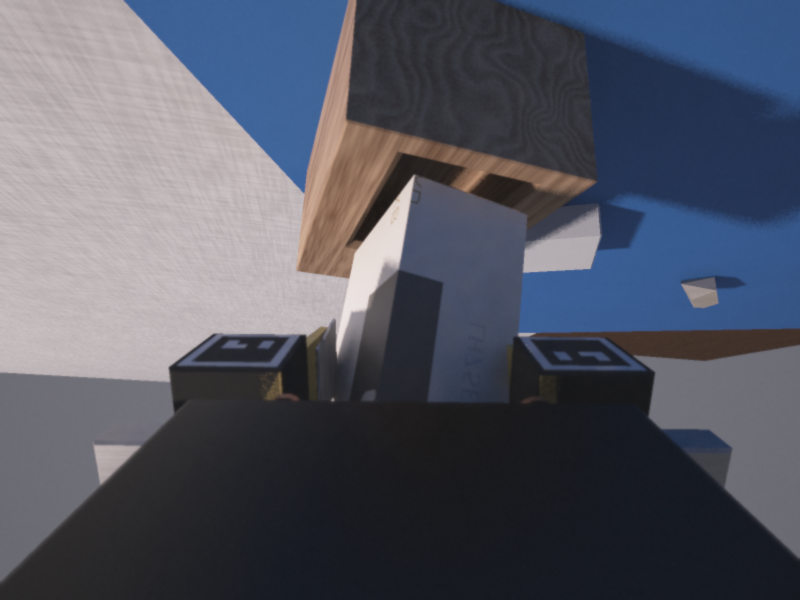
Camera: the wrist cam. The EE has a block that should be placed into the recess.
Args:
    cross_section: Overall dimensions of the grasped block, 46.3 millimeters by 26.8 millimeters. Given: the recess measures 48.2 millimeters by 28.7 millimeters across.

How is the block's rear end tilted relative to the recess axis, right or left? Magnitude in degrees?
left, 6 degrees
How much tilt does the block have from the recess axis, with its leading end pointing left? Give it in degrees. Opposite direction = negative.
-6
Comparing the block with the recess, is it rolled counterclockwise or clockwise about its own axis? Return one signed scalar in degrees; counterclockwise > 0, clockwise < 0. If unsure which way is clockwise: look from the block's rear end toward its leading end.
-2
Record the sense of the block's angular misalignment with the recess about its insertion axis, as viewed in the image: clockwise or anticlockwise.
clockwise
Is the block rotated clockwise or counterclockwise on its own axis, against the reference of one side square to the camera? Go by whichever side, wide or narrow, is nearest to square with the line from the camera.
clockwise
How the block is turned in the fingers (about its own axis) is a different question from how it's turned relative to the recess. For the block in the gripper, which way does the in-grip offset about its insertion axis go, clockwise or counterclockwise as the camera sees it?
clockwise
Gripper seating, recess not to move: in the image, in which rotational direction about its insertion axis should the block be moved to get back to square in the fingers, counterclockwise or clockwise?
Counterclockwise
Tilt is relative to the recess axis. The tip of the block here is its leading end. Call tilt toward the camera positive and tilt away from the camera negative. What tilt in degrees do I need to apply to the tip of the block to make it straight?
+3°
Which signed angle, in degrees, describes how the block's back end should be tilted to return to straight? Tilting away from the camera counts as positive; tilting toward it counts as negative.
+3°
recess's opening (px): (426, 221)
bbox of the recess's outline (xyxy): [352, 159, 527, 260]
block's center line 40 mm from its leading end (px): (405, 389)
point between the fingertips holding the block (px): (408, 352)
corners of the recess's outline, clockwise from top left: (404, 159), (527, 187), (440, 260), (352, 246)
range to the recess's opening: 11.9 cm
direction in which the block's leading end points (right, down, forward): [0.15, -0.94, 0.32]
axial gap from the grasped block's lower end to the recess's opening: 3.7 mm
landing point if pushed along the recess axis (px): (429, 220)
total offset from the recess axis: 0.8 mm
